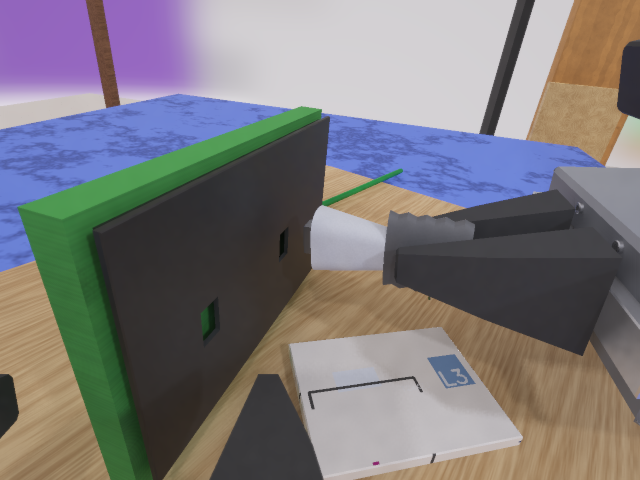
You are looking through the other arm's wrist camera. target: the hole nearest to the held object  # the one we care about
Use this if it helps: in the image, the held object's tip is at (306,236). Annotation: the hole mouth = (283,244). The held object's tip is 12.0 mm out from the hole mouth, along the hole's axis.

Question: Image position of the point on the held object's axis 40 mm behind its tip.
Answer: (387,249)

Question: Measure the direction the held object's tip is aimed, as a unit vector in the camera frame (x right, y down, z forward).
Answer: [-0.94, -0.16, 0.31]

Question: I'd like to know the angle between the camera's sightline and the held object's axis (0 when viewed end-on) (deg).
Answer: 70°

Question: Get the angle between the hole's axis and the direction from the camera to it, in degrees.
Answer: 70°

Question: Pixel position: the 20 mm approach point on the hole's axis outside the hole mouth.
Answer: (320,253)

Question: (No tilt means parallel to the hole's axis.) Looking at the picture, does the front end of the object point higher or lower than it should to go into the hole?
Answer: lower

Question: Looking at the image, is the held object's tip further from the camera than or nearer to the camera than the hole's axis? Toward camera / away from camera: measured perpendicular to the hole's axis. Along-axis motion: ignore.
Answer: nearer

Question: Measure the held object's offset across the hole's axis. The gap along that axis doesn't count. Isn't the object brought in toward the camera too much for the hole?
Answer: Yes

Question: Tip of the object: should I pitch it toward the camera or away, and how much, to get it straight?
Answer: Toward, 3°

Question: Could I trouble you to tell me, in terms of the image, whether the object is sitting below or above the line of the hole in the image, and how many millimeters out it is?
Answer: Above, 6.7 mm

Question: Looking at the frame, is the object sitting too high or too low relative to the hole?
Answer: Too high

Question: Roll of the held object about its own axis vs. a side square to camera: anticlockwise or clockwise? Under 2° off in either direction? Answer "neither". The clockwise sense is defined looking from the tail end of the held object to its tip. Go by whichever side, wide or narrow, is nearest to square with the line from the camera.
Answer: anticlockwise

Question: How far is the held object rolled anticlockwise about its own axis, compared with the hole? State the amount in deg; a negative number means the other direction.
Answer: 0
